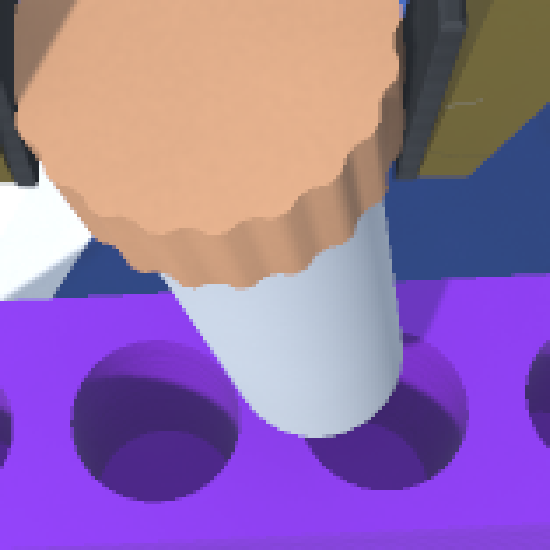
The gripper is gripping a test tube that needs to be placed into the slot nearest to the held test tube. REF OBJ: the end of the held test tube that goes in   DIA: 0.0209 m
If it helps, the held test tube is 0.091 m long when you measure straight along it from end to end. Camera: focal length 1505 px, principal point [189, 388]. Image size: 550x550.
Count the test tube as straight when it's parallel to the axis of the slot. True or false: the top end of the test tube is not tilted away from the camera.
True
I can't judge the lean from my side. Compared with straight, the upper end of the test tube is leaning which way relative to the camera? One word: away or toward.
toward
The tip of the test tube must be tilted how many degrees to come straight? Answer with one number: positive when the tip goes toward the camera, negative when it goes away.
+9°
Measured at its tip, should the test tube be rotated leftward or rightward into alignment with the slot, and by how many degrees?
Leftward, 6°
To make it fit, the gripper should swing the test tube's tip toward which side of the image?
Left
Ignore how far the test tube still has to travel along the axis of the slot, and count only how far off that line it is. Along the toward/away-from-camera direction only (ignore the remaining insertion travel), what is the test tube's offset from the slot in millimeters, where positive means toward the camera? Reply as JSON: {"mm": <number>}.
{"mm": -1.7}
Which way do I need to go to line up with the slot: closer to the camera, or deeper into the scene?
Closer to the camera.
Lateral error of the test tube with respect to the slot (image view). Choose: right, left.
Left
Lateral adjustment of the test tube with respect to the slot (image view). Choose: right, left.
Right
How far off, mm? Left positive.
9.6 mm
